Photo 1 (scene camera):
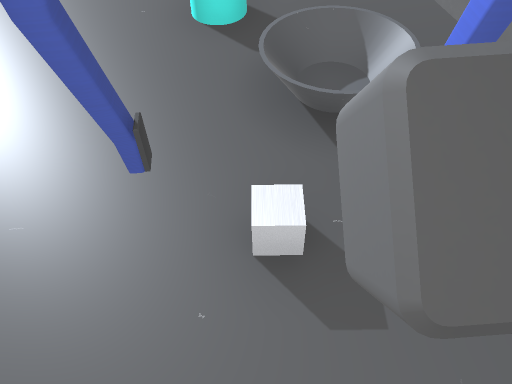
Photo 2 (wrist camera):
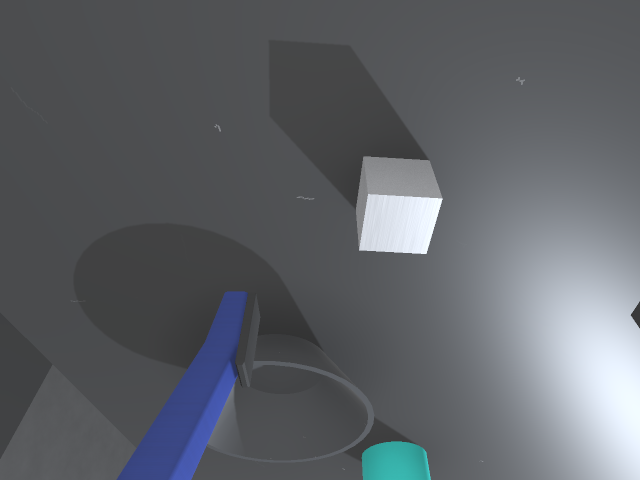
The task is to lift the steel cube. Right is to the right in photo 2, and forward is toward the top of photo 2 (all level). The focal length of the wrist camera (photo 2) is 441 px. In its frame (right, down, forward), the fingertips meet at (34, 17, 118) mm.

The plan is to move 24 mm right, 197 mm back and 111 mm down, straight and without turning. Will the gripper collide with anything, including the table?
Yes

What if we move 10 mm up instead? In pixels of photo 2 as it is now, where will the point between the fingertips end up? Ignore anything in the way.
(453, 332)

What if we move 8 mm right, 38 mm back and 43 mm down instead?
(426, 284)
